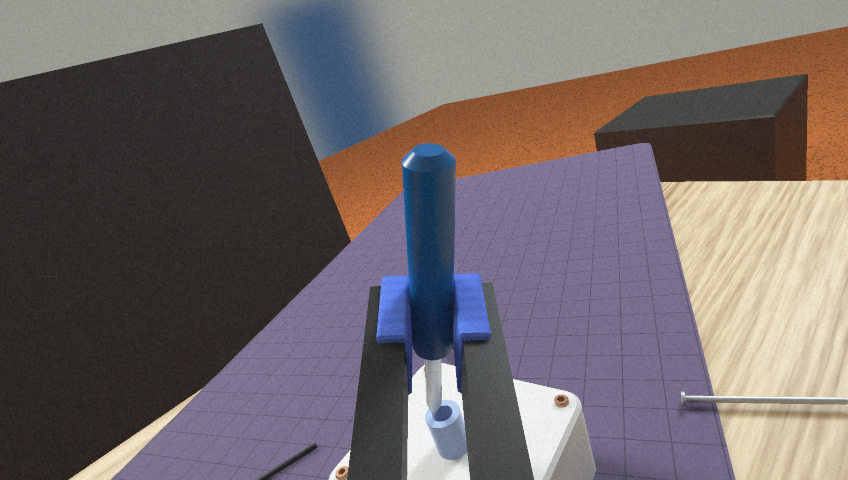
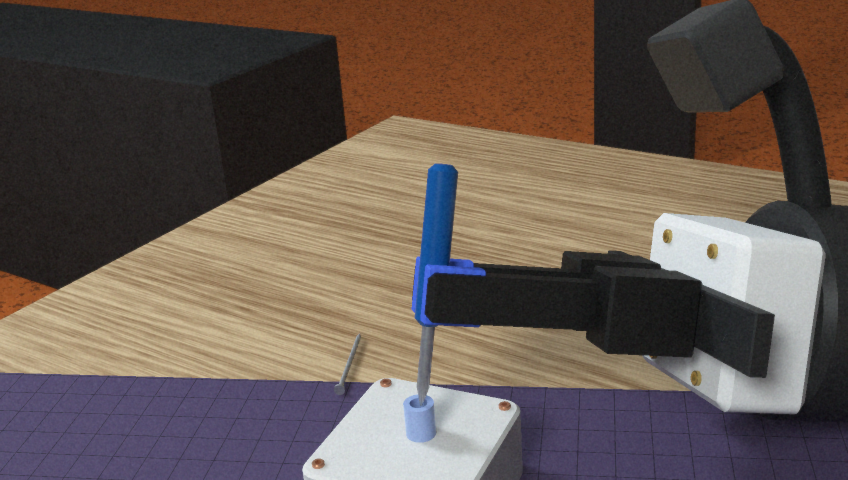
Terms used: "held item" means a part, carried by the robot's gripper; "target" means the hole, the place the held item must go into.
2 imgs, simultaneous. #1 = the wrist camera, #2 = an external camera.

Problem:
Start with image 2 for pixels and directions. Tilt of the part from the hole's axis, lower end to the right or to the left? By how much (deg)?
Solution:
10° left
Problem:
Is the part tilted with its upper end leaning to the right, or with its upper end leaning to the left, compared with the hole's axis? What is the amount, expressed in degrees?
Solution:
10° right
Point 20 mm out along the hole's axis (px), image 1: x=420, y=356
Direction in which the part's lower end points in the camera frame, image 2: [-0.09, 0.99, 0.13]
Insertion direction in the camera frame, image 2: [0.07, 0.90, 0.42]
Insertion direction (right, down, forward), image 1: [0.30, 0.88, 0.37]
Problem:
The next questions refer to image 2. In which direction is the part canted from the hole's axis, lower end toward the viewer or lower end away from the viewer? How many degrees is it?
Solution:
17° toward
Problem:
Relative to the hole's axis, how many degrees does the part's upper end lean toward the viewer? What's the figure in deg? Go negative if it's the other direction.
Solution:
-17
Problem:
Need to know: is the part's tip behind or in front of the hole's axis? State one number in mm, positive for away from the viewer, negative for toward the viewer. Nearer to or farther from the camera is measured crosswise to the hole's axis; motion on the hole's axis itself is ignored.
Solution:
-2.1
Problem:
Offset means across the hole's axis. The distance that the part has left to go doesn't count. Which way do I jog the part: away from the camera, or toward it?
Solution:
away
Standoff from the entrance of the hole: 0.3 mm
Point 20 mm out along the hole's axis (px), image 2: x=413, y=350
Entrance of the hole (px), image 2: x=418, y=402
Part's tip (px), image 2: x=421, y=405
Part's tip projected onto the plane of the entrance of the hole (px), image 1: x=434, y=416
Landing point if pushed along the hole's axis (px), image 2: x=421, y=406
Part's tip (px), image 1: x=434, y=415
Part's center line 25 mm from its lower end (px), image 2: x=428, y=330
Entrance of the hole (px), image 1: x=442, y=413
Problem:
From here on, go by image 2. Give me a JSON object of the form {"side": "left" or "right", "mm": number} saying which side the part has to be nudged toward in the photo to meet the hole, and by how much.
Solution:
{"side": "left", "mm": 0.8}
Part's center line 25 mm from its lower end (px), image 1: x=432, y=354
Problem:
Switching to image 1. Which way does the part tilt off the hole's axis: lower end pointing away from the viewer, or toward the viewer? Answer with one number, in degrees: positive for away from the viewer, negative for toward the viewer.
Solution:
16
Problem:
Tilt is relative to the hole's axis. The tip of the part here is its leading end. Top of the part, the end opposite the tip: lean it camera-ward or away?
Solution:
Away
